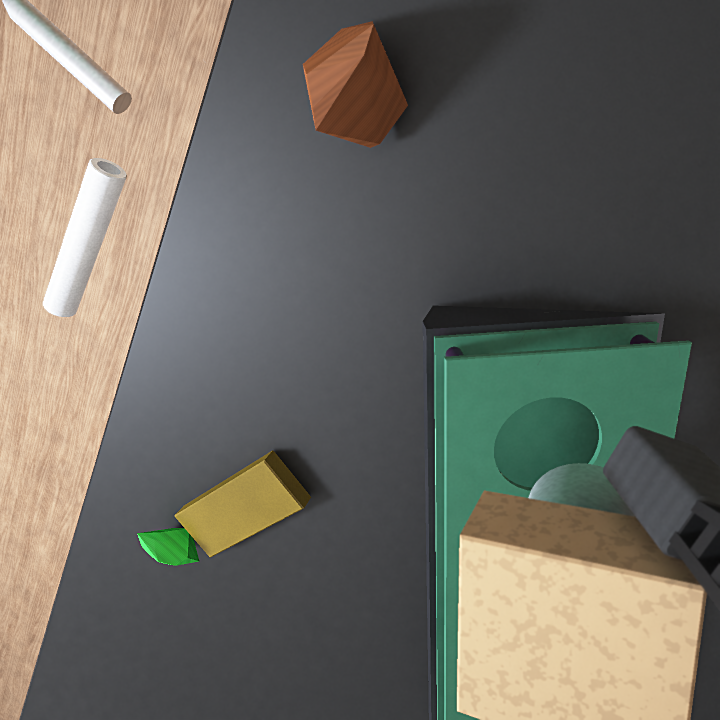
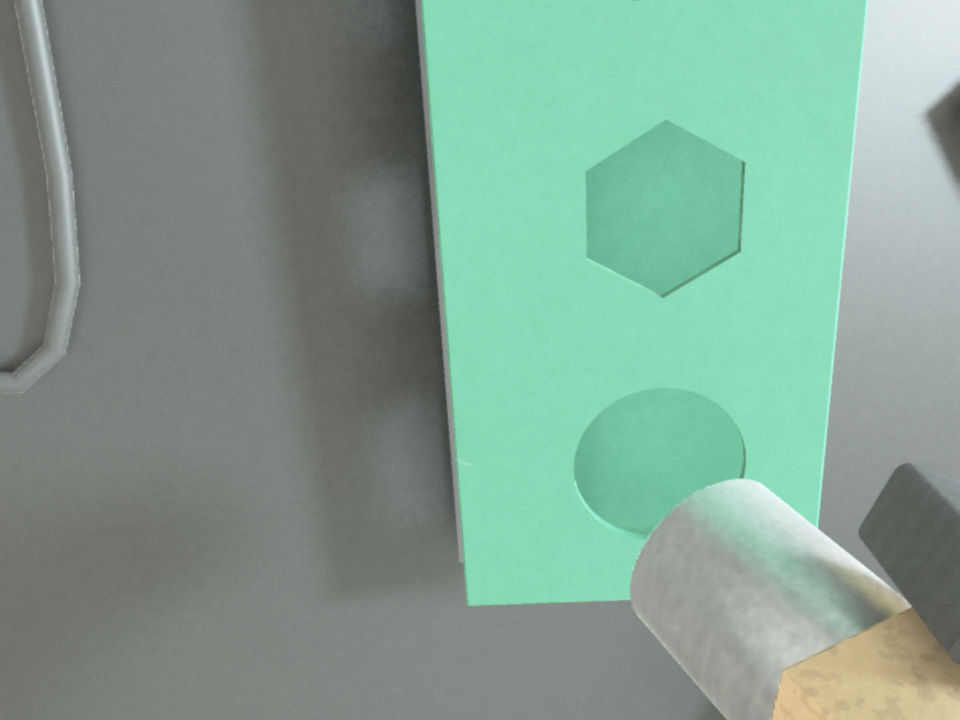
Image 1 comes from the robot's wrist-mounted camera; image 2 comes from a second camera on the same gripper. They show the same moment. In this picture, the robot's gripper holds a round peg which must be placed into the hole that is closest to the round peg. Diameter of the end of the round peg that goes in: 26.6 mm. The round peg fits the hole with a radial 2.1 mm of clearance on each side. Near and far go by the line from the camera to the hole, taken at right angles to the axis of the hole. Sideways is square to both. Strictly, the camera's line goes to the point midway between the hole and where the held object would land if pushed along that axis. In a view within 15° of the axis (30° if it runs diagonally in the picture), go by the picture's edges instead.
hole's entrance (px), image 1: [547, 446]
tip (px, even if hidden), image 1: [586, 514]
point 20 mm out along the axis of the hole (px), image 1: [575, 487]
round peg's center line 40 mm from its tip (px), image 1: [571, 619]
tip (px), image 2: [699, 549]
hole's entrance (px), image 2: [659, 466]
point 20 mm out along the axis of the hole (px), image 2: [681, 526]
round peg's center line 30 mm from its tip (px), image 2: [858, 703]
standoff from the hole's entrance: 28.5 mm
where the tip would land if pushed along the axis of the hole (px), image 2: [664, 459]
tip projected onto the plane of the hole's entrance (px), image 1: [544, 450]
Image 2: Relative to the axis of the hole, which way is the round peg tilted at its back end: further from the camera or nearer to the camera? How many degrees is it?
further, 19°
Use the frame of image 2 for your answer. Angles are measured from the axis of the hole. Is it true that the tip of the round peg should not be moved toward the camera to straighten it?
Yes
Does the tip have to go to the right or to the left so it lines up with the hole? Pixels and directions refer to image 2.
left
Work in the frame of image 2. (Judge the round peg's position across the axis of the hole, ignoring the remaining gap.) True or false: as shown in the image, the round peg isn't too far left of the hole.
True
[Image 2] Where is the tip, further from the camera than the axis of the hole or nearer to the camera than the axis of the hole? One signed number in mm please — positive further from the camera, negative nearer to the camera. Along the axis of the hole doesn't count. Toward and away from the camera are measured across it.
-1.0
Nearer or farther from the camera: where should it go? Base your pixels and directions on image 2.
farther
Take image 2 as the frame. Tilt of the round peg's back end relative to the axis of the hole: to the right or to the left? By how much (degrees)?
right, 22°
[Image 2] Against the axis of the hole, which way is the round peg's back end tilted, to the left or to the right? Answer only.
right
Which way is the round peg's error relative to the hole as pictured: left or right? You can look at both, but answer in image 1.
Left
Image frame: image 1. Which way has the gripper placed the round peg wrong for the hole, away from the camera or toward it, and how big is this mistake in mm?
Away from the camera, 0.7 mm.
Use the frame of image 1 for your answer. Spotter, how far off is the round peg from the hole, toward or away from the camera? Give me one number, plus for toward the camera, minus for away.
-0.7 mm
